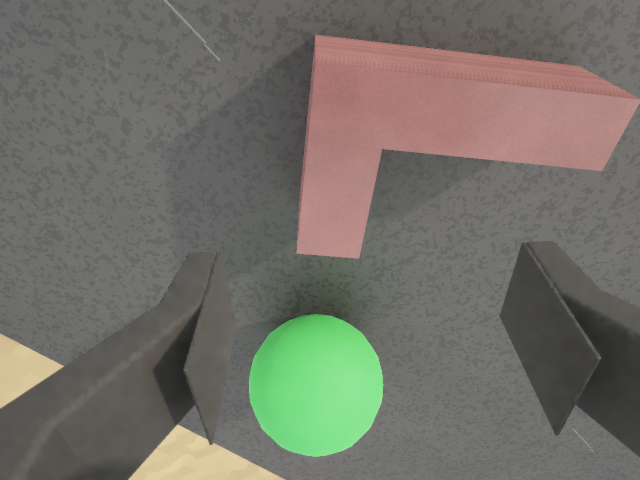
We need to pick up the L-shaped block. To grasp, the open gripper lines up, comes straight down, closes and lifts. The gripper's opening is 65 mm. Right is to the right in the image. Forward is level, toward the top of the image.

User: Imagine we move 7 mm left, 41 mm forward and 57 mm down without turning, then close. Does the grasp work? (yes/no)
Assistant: no
